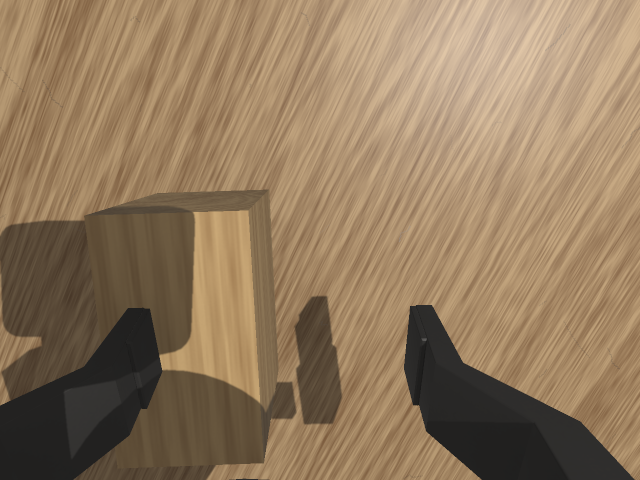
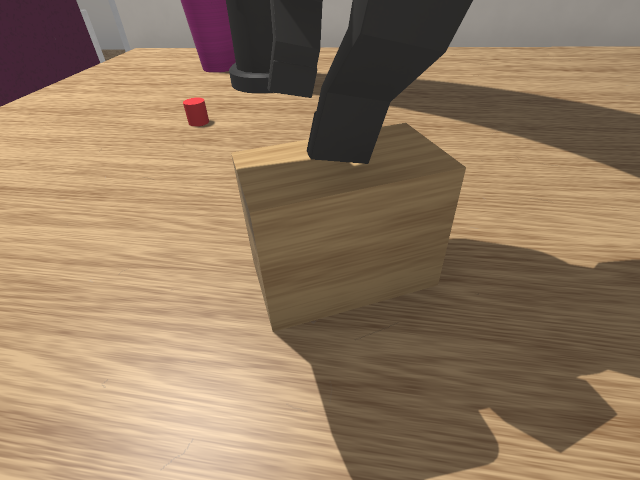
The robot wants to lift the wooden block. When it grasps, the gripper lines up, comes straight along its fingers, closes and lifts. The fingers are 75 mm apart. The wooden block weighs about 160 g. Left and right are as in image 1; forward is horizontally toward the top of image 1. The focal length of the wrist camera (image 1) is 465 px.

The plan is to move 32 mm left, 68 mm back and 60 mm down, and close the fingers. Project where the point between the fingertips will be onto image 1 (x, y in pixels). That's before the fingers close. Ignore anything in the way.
[223, 426]

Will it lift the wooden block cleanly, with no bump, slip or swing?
No
